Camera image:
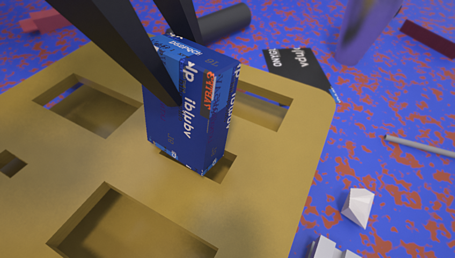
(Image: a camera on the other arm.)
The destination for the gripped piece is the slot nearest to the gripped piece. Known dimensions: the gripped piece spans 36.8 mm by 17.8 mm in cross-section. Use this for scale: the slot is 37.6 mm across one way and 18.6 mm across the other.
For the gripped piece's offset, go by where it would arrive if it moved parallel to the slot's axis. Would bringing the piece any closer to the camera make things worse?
No

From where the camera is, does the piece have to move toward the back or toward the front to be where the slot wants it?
front

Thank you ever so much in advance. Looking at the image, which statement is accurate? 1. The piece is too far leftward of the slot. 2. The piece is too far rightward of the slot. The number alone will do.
1

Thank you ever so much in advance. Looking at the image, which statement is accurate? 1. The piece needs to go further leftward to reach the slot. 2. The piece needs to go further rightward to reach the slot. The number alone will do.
2

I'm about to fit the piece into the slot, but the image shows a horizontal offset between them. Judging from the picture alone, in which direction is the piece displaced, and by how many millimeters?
Left, 5.9 mm.

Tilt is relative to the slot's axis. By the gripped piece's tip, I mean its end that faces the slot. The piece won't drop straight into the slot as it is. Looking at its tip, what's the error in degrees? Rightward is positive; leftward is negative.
-11°

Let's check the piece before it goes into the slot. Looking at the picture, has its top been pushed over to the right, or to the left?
Right

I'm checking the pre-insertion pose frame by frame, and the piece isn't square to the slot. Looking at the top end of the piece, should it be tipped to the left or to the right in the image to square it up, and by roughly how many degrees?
To the left, about 11°

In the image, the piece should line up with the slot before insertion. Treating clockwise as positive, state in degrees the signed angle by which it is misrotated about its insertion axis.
+6°

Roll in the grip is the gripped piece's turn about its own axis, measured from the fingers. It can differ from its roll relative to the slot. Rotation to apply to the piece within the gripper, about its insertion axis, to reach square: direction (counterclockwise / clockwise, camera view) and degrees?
counterclockwise, 16°

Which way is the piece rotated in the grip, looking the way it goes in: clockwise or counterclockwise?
clockwise

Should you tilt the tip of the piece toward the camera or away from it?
away
